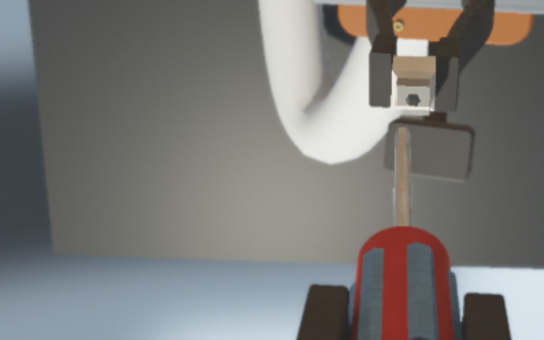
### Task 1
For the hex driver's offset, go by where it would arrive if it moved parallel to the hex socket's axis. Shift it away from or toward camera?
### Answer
Toward
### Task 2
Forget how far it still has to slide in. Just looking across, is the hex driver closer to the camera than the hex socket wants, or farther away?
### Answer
farther away
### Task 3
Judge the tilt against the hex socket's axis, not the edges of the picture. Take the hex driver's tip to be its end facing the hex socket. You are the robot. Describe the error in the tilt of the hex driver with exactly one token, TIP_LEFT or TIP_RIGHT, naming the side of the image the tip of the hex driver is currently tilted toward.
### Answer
TIP_LEFT
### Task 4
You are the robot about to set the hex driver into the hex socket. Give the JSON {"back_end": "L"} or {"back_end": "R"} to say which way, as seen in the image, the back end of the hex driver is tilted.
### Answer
{"back_end": "R"}
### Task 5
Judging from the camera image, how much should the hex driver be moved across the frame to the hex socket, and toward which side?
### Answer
2.6 mm toward the right
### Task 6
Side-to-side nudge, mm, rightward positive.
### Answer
2.6 mm
